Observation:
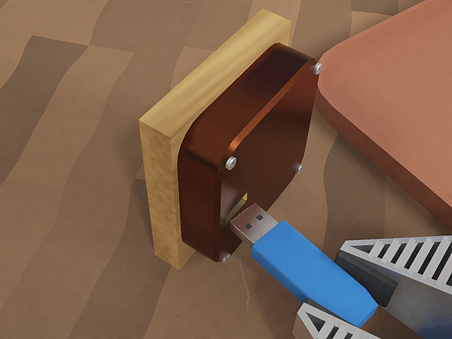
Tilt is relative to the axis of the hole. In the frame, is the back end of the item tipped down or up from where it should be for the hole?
down
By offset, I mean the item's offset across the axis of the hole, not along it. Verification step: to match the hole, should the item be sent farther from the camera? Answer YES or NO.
NO
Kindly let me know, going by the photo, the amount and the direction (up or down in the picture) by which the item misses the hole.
Down, 1 mm
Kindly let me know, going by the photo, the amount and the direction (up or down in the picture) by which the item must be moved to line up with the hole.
Up, 1 mm
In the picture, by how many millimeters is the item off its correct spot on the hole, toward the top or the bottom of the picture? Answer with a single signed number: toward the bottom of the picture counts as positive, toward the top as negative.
+1 mm
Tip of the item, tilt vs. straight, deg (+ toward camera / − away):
-6°
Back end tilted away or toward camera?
toward
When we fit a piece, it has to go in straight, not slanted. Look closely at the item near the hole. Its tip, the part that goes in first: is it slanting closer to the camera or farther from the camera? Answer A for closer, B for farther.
B
